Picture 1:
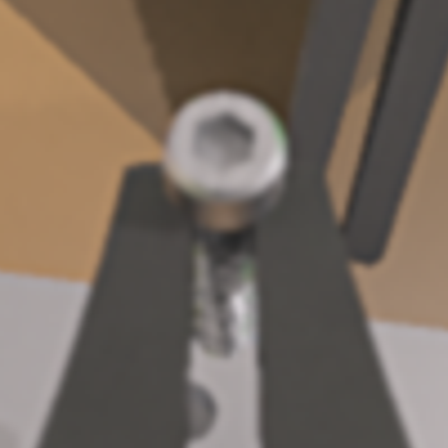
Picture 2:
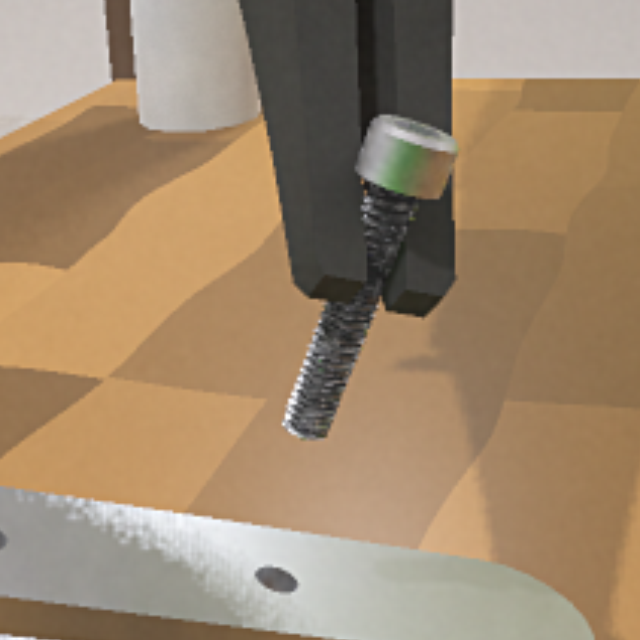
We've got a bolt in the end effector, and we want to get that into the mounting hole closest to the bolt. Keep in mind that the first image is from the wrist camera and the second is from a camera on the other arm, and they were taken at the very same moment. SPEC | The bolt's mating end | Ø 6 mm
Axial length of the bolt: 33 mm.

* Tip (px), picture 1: (223, 329)
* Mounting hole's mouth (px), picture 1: (187, 411)
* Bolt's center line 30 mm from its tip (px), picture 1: (223, 162)
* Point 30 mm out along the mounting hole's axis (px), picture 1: (184, 286)
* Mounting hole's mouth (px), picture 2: (276, 579)
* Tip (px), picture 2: (304, 429)
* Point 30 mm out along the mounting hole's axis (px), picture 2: (354, 374)
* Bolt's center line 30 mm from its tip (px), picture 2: (404, 164)
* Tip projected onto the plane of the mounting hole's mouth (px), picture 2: (252, 575)
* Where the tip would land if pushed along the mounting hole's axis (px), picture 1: (221, 417)
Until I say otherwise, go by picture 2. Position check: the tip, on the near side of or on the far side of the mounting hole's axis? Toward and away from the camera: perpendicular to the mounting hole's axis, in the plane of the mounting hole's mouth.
Near side
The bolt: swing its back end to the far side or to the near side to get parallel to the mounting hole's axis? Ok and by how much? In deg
Far side, 1°
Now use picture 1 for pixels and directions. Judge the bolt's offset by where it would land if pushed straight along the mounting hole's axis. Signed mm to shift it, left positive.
3.6 mm
